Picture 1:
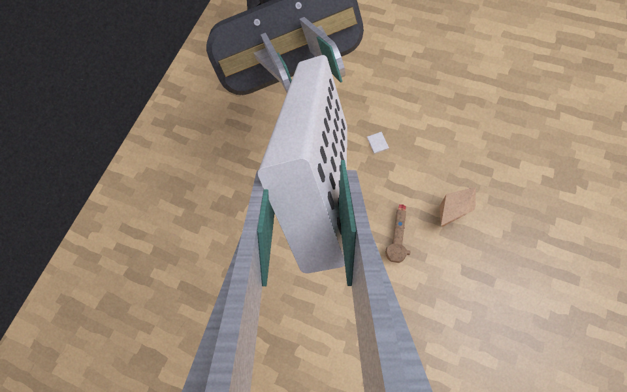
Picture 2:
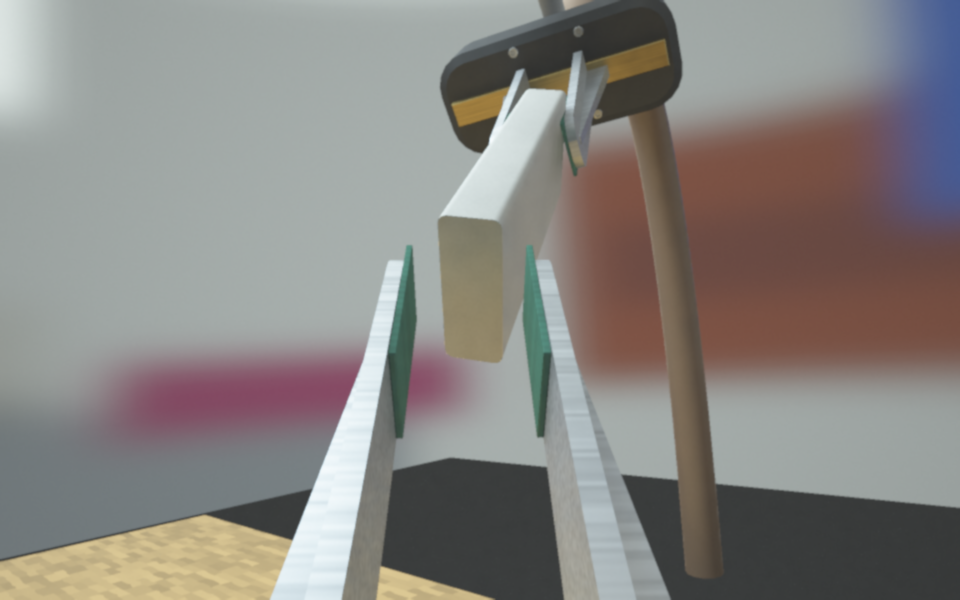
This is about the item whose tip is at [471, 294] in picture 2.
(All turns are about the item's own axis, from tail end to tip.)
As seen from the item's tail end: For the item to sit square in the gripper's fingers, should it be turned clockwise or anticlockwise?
Clockwise
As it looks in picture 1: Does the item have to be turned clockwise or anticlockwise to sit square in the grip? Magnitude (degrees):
18.1° clockwise
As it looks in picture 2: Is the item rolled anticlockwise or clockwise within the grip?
Clockwise
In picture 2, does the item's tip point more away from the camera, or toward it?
Toward
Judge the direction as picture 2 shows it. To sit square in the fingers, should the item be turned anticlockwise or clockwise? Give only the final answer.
Anticlockwise
